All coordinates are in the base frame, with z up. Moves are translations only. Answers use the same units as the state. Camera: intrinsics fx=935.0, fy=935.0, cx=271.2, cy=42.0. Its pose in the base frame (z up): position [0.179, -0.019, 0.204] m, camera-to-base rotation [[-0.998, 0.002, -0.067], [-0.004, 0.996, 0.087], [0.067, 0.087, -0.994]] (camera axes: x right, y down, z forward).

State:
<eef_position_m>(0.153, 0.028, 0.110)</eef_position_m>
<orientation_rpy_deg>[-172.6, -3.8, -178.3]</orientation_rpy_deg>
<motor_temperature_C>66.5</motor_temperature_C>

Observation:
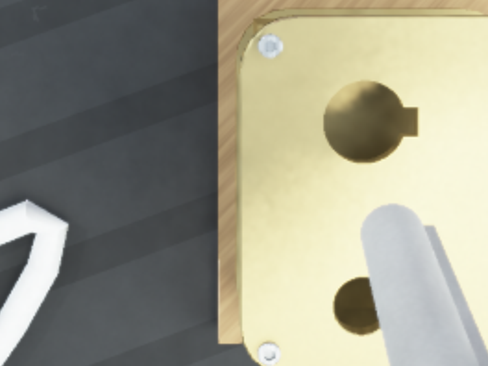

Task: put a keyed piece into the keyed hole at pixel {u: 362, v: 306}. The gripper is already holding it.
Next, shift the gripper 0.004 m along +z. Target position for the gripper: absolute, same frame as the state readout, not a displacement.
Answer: (0.153, 0.028, 0.114)
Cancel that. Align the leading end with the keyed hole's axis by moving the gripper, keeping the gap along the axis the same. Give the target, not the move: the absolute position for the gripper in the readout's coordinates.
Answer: (0.152, 0.051, 0.110)
